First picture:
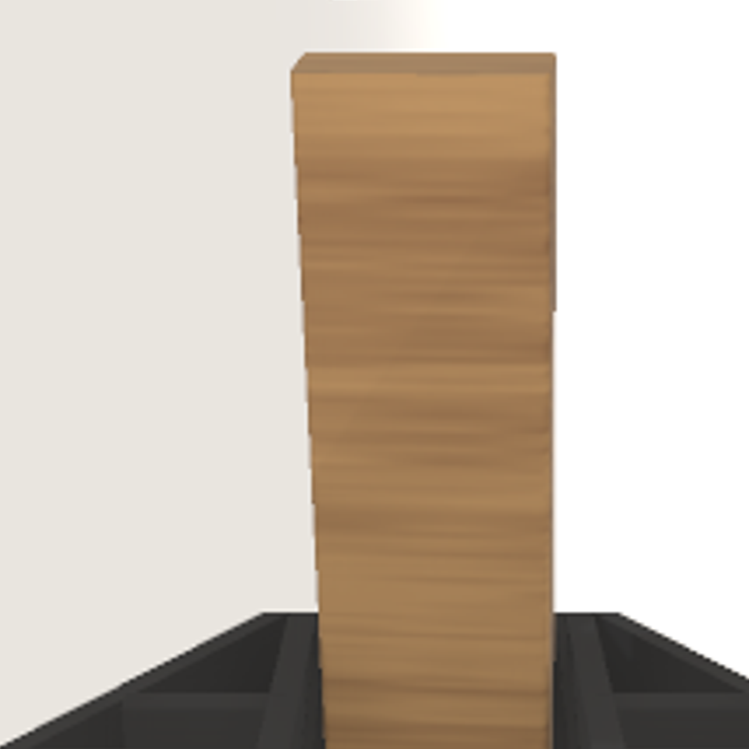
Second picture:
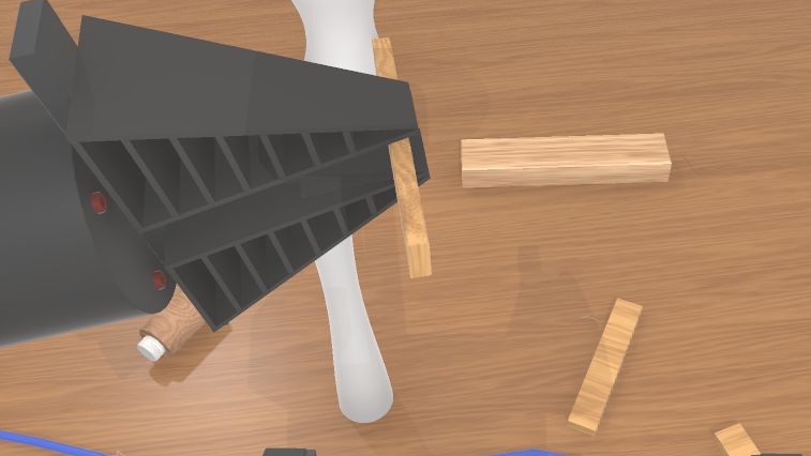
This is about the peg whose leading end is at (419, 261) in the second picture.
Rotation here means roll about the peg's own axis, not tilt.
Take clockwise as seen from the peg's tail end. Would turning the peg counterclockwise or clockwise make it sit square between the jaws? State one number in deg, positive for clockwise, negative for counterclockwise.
6.3
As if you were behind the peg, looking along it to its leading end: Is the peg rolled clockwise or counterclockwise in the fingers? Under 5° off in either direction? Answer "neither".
Counterclockwise
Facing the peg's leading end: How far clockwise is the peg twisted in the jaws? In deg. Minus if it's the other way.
6.3
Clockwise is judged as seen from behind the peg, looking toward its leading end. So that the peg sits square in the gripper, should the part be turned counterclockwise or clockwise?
Clockwise
